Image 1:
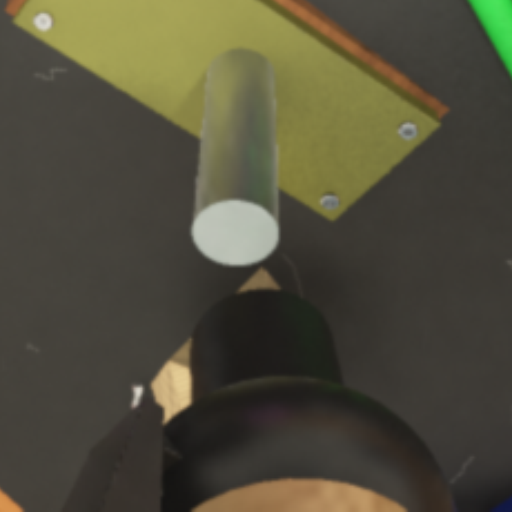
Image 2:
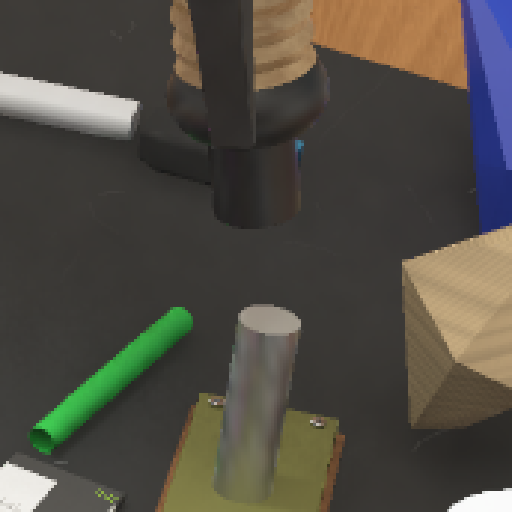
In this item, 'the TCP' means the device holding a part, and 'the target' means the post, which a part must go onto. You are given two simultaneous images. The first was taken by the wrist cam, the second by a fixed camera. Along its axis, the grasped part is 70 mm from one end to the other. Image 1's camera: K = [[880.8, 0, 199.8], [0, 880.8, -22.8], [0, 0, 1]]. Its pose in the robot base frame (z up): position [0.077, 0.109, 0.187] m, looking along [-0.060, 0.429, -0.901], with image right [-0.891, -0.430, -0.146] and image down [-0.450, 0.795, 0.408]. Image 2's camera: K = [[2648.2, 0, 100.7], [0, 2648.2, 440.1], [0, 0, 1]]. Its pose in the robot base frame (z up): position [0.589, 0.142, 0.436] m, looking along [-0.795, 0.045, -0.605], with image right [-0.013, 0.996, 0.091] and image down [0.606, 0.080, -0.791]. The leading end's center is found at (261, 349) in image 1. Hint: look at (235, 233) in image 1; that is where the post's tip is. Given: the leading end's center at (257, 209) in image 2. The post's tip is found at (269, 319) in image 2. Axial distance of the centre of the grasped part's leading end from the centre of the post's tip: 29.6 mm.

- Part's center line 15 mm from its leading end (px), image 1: (271, 426)
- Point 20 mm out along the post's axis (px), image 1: (232, 323)
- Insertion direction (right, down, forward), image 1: [0.06, -0.47, 0.88]
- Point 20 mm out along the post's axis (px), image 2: (281, 249)
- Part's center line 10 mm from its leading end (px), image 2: (254, 172)
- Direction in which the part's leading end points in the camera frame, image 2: [0.10, 0.84, 0.53]
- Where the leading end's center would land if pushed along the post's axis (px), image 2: (240, 314)
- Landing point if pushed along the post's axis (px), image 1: (261, 209)
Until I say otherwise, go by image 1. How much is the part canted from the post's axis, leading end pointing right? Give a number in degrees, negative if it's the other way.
-5
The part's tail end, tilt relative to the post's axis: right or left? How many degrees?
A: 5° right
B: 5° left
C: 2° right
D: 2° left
A
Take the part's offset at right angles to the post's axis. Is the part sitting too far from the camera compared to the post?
No
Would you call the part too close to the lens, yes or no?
Yes
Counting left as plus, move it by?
5 mm
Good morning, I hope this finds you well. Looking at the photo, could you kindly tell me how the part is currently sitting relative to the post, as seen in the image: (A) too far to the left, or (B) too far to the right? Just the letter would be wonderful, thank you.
B
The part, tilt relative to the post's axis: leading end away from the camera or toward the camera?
Away
